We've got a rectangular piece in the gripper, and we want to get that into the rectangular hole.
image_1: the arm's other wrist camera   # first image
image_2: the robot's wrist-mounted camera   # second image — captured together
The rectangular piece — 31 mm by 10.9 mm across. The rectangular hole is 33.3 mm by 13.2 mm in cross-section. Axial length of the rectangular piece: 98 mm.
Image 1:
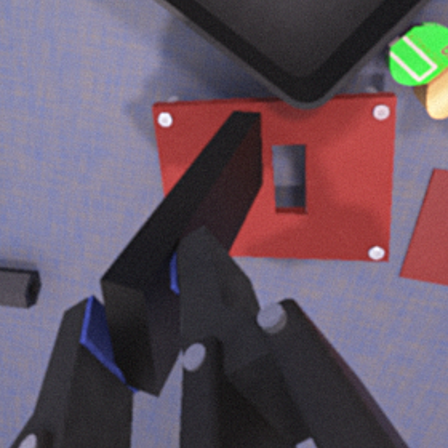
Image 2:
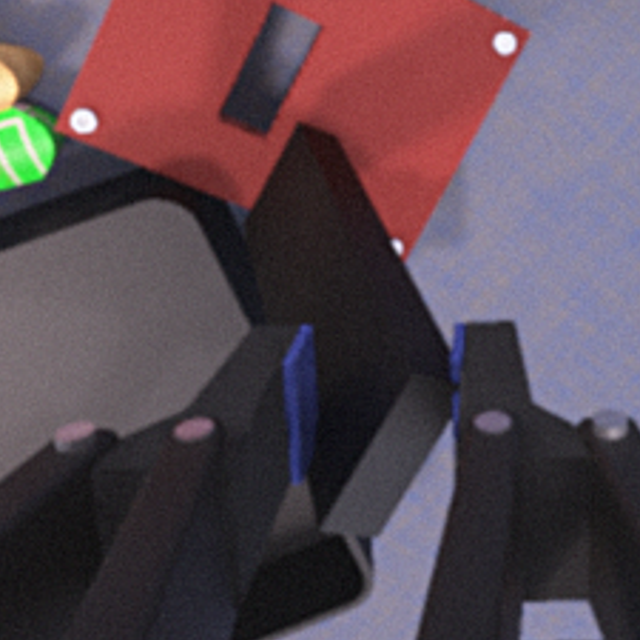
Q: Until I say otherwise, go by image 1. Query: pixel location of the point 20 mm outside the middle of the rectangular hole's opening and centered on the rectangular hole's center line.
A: (292, 208)
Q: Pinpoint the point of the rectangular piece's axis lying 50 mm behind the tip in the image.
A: (204, 218)
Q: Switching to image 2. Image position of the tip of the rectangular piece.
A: (289, 180)
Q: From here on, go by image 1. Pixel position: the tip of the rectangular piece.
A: (248, 147)
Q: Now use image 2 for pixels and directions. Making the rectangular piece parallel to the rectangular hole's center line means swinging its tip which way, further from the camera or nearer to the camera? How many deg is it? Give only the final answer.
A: further, 4 deg
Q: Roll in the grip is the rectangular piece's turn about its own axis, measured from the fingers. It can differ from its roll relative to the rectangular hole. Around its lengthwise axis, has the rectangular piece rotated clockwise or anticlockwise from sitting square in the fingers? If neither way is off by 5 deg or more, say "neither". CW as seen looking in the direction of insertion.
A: clockwise
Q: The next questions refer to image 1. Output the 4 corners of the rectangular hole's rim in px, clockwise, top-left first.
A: (272, 145), (305, 145), (307, 214), (275, 214)
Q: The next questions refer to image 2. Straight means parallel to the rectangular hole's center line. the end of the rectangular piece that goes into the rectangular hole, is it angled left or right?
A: left
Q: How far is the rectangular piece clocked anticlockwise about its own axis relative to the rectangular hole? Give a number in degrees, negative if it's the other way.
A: -1
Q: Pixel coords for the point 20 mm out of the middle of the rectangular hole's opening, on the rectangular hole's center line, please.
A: (263, 93)
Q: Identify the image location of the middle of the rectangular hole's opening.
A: (269, 72)
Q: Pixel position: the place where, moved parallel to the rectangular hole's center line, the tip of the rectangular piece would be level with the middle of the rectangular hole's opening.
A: (291, 167)
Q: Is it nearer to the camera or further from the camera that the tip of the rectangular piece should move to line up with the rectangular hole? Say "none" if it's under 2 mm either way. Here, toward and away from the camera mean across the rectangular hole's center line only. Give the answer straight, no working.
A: nearer
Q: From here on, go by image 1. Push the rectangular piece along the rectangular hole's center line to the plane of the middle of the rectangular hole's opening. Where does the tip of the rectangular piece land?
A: (249, 137)
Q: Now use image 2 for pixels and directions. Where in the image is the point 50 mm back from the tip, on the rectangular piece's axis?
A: (330, 289)
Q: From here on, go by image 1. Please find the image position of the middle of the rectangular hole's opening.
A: (289, 181)
